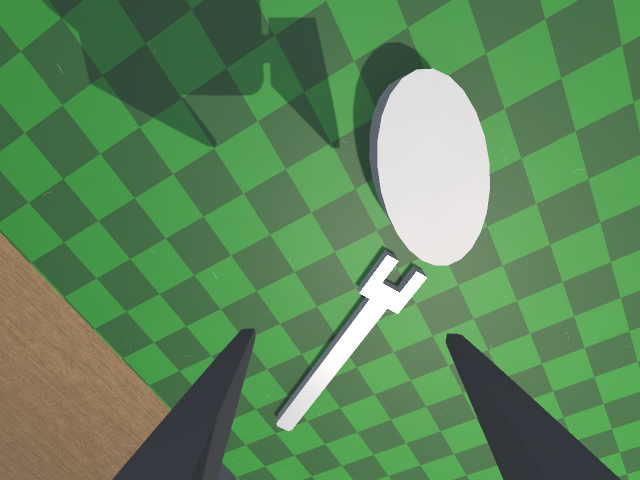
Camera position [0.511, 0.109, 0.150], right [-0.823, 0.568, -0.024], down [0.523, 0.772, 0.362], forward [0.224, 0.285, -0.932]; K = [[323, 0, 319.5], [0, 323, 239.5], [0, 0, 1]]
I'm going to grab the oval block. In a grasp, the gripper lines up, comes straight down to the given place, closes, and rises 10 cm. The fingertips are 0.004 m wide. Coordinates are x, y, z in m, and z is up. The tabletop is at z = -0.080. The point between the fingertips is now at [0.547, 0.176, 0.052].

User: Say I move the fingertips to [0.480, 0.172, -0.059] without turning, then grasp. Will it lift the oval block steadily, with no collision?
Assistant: Yes.
